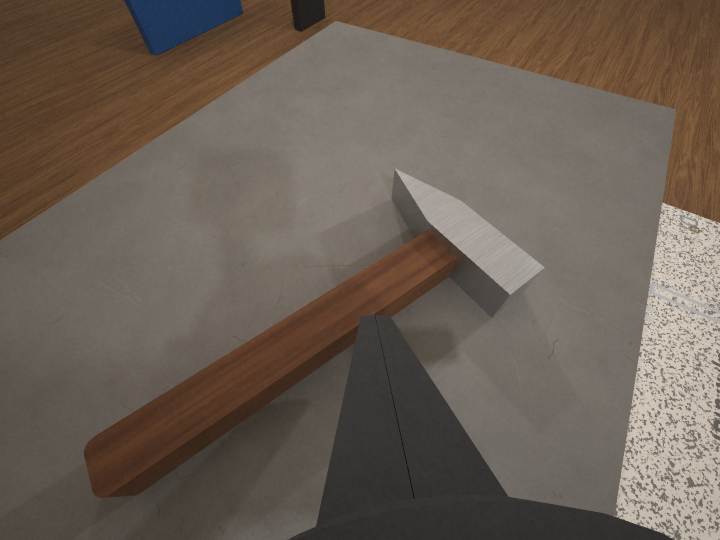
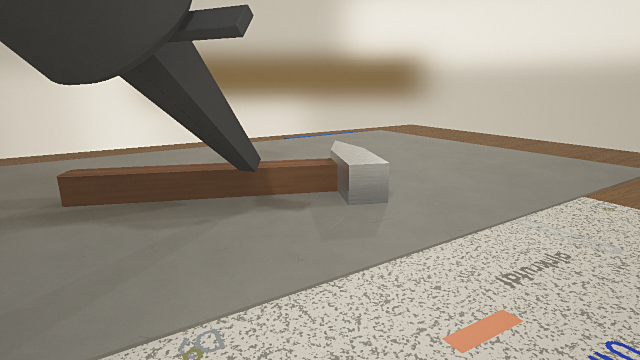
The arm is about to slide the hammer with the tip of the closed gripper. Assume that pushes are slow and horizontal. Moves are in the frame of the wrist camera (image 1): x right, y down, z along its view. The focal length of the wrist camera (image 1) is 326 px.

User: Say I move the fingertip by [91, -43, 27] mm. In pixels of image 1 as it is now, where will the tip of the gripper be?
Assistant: [527, 243]

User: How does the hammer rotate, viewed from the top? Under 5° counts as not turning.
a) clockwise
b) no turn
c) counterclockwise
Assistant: c
